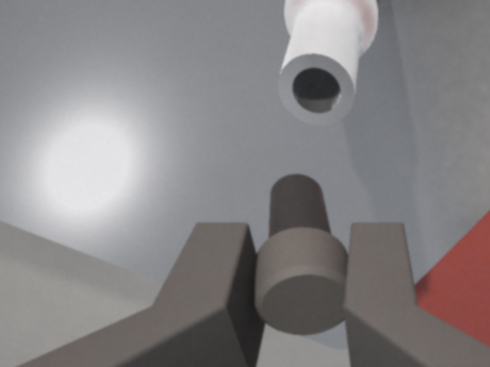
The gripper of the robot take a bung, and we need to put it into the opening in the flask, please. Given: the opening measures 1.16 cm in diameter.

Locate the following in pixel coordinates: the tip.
(296, 196)

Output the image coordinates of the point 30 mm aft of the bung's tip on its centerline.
(306, 305)

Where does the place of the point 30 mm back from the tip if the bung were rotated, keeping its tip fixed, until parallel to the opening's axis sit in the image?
(273, 313)

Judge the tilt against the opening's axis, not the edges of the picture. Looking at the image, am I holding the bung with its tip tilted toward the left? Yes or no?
Yes

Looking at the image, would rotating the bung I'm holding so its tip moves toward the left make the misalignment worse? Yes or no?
Yes

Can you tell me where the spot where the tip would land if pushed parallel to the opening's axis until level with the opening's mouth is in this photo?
(317, 94)

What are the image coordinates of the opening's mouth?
(316, 91)

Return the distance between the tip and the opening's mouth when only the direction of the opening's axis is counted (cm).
3.94 cm

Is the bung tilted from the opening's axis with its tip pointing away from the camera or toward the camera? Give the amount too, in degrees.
Away, 5 degrees

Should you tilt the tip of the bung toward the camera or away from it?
toward

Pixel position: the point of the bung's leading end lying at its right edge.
(322, 200)

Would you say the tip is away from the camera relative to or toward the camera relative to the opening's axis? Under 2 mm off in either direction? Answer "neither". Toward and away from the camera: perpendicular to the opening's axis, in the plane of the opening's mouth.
neither

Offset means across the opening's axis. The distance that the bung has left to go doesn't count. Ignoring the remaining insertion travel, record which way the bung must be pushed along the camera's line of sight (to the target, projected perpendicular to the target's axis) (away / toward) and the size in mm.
Toward, 0.9 mm
